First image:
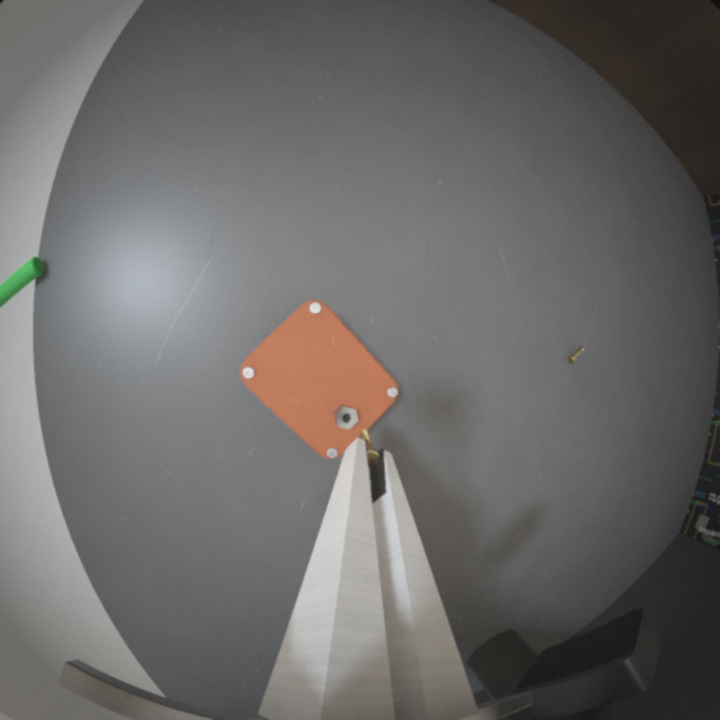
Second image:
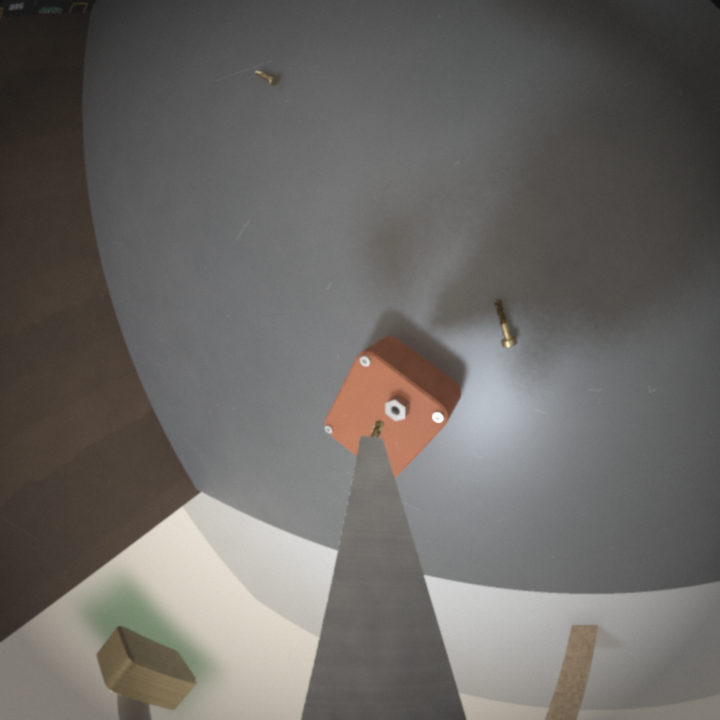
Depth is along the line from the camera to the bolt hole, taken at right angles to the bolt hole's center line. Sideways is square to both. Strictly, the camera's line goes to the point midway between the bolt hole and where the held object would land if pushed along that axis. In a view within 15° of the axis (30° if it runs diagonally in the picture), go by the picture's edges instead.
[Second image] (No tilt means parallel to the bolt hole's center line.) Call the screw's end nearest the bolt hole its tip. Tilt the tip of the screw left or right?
Right
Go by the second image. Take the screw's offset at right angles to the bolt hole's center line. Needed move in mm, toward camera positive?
-4 mm
